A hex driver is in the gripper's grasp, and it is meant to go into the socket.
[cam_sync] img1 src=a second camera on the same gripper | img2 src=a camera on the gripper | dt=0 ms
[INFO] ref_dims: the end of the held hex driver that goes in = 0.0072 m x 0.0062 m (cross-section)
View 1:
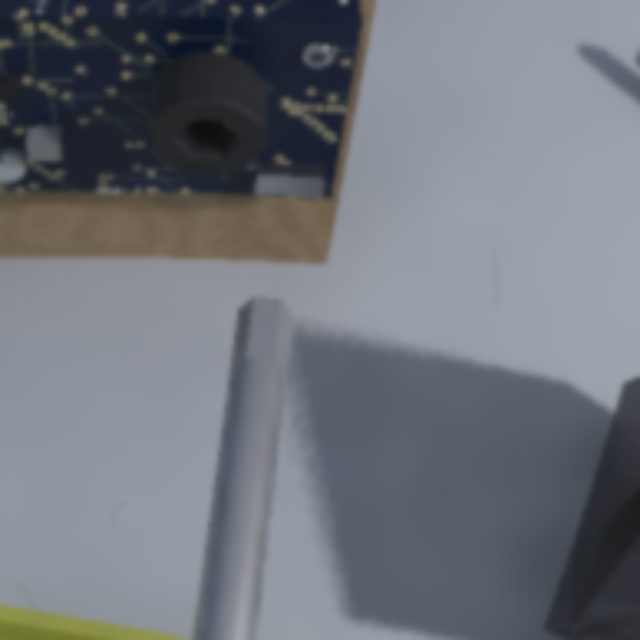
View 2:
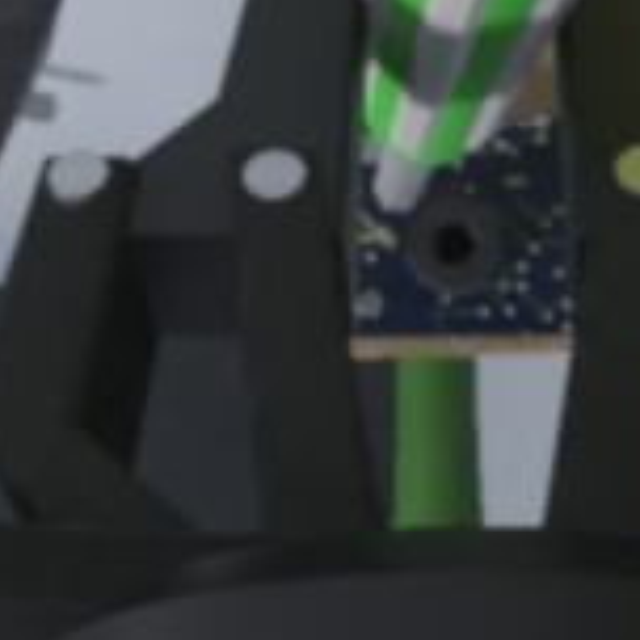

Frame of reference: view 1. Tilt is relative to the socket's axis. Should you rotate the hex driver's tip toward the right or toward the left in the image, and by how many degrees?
Toward the left, 6°
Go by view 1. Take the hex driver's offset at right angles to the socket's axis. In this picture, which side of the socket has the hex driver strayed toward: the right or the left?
It has strayed toward the right.
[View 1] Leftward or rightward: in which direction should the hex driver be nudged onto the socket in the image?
Leftward
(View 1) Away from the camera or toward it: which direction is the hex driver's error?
Away from the camera.
